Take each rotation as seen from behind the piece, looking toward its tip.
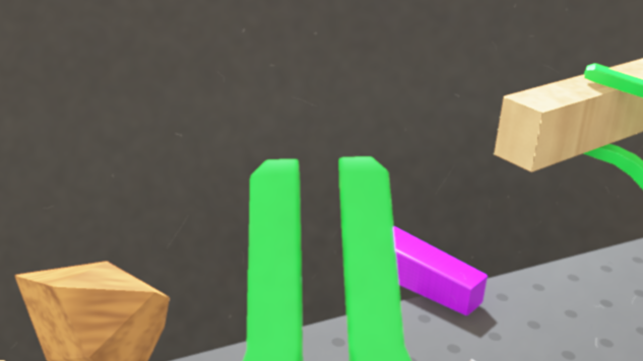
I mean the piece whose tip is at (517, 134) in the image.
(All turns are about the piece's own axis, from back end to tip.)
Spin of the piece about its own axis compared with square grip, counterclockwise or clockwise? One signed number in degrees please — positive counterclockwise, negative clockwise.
-10
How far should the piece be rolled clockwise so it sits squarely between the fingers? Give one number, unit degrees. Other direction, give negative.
-10
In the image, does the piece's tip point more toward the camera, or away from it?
toward
